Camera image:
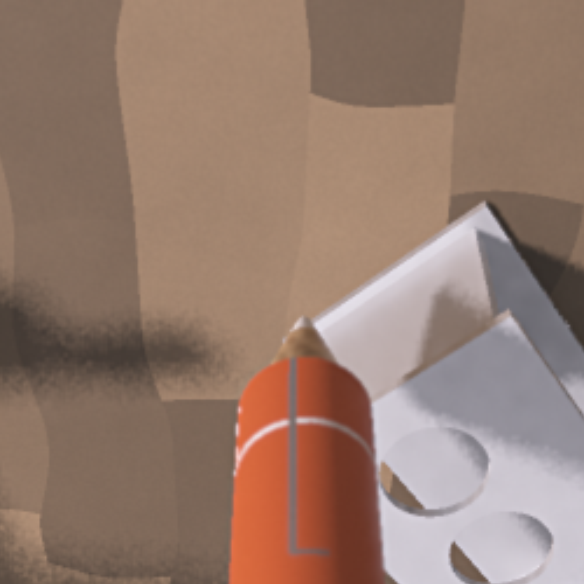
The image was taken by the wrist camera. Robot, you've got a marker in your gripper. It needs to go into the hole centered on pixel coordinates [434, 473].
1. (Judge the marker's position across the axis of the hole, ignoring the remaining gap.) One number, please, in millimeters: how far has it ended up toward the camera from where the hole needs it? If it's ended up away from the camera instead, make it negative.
+32 mm

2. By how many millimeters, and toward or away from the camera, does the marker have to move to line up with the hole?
32 mm away from the camera.

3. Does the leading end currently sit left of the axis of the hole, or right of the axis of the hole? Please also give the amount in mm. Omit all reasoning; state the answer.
Left, 18 mm

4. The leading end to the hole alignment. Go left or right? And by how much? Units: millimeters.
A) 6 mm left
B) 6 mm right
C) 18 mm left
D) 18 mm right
D

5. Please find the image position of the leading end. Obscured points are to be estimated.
[304, 321]

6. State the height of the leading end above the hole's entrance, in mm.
3 mm

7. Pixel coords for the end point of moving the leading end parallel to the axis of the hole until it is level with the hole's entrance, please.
[304, 310]

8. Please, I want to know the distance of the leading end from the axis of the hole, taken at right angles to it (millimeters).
36 mm
